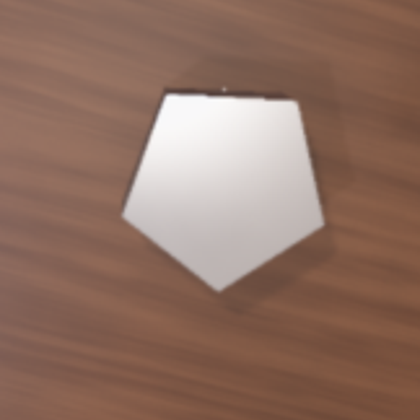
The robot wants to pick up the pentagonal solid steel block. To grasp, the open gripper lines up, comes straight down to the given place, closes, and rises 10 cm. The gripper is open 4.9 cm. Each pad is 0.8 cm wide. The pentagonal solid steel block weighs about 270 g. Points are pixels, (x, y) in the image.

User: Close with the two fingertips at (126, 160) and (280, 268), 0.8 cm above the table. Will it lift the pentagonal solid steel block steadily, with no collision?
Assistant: Yes
